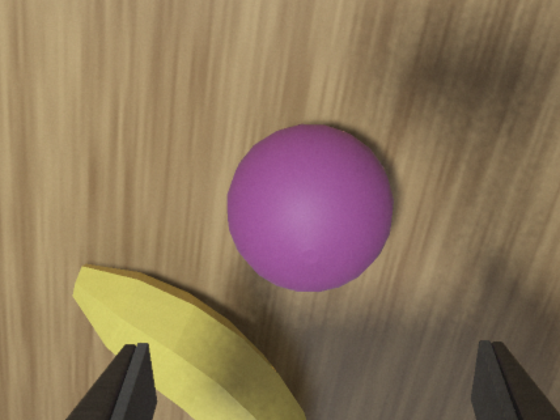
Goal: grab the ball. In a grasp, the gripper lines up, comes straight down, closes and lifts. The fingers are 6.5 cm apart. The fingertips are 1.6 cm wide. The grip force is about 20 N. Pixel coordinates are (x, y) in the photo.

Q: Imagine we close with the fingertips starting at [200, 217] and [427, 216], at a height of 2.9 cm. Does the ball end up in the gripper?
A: Yes.
